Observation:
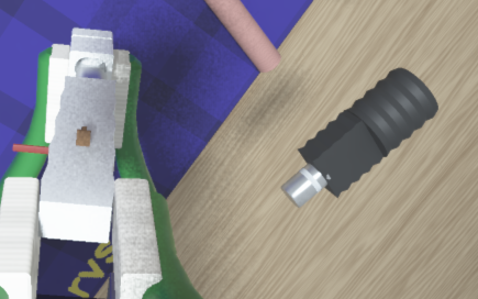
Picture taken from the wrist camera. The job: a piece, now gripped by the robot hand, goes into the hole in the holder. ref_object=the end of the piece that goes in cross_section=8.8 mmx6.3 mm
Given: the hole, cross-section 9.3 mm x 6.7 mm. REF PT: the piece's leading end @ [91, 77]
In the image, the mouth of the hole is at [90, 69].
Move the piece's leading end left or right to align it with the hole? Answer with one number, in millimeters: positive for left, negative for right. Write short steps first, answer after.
Tip at [91, 77], hole at [90, 69]
Gap along the axis ≈ 15.3 mm
Pushed straight in, it lands at [91, 59]
Its miss has a component of 0.9 px right
Scale that way ≈ 3.46 px/mm
Offset = 0.9 / 3.46 = 0.3 mm
So: 0.3
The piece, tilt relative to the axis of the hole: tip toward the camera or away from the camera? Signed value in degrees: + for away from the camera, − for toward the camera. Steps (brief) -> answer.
If it were straight, the piece would be seen about 20° from end-on
It's seen about 16° from end-on
Its tail end leans 20 - 16 = 4° toward the camera, so its tip points away from the camera
So: 4
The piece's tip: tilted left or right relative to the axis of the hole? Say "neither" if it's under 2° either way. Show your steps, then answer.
Tip at [91, 77]
50 mm back along its center line: [83, 143]
If it were straight, that would be at [89, 157]
The difference has a component of 6.1 px left
At about 4.69 px/mm, that's 6.1 / 4.69 = 1.3 mm
Its tail end leans asin(1.3 / 50) = 1° that way, so its tip points right
So: neither
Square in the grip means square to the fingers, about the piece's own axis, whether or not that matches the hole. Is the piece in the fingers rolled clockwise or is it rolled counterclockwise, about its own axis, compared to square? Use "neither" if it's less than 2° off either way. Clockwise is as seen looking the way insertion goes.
Clockwise
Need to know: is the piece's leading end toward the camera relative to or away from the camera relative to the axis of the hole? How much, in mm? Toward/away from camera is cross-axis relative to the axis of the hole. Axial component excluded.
Toward, 3.1 mm
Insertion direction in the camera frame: [-0.02, -0.49, 0.87]
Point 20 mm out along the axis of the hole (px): [89, 94]
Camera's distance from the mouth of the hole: 22.8 cm
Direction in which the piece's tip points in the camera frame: [0.01, -0.44, 0.90]
